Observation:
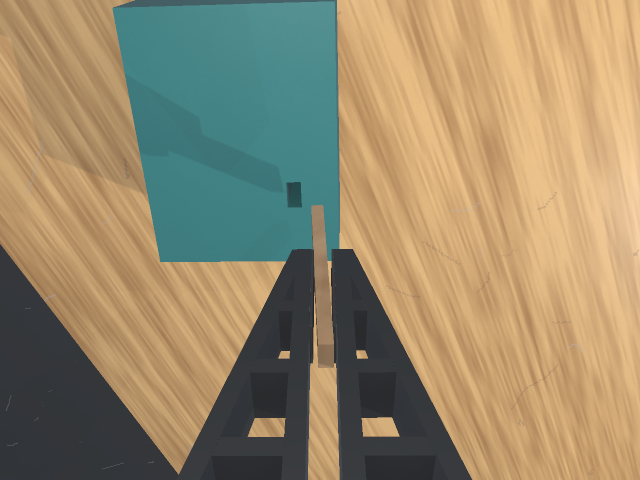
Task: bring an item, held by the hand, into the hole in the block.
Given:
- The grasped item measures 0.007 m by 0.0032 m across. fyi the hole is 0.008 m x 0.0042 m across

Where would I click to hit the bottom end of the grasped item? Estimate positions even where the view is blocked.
[317, 215]

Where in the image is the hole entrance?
[294, 195]

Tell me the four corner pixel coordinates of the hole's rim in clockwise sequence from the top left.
[286, 182], [300, 182], [301, 207], [287, 207]

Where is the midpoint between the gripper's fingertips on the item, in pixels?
[322, 266]

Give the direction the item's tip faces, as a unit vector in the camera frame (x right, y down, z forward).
[-0.04, -0.59, 0.81]

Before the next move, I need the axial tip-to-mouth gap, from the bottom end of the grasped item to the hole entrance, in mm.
9.7 mm

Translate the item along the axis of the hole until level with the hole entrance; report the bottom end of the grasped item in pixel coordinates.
[318, 201]

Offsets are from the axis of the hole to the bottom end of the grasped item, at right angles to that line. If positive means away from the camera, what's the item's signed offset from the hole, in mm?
+0.7 mm

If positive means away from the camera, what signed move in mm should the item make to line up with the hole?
-0.7 mm

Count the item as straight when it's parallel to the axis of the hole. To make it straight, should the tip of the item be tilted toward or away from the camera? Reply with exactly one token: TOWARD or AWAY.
AWAY

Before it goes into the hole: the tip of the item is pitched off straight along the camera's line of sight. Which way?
Toward the lens

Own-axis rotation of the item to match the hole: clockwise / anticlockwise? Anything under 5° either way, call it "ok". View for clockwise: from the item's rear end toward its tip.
ok

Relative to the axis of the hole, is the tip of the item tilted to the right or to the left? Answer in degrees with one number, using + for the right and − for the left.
-6
